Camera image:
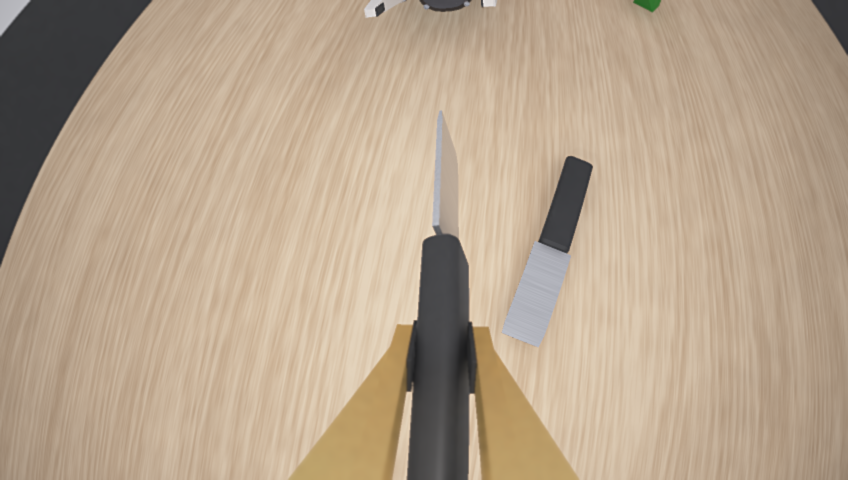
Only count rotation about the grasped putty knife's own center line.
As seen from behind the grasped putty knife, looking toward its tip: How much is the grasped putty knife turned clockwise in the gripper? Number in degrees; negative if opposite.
-15.7
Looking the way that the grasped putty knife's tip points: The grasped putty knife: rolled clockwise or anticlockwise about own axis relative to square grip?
Anticlockwise
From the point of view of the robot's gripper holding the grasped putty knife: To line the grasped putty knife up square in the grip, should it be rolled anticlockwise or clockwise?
Clockwise
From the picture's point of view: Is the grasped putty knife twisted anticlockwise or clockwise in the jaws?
Anticlockwise
